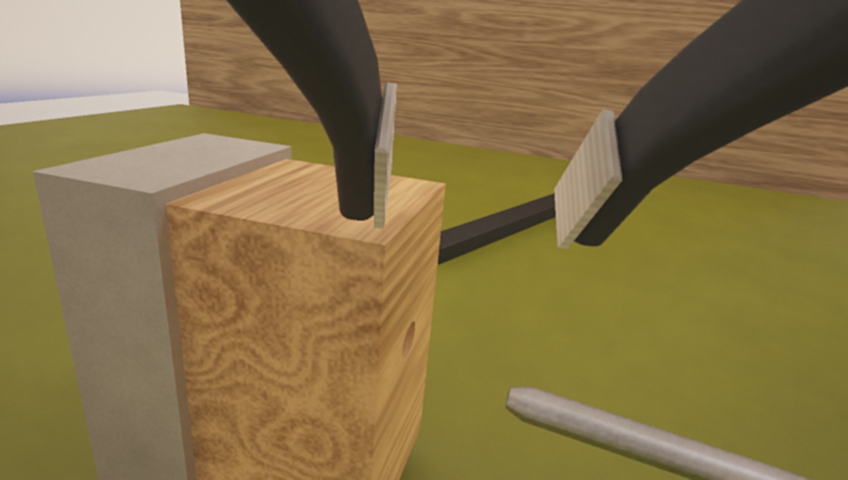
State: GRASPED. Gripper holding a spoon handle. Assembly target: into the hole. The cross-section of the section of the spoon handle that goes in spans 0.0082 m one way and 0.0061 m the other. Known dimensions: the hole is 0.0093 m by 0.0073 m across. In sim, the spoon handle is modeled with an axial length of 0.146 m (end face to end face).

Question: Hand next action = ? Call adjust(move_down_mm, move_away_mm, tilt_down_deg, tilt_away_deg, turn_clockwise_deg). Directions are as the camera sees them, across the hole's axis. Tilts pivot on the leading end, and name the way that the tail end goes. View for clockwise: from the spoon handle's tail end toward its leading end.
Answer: adjust(-6.9, -4.7, -5, -3, 0)
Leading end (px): [507, 397]
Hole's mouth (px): [408, 339]
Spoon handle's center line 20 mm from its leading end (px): [603, 429]
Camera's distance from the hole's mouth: 11.0 cm
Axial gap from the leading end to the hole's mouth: 22.6 mm
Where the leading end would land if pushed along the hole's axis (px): [405, 372]
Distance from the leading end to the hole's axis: 8.3 mm
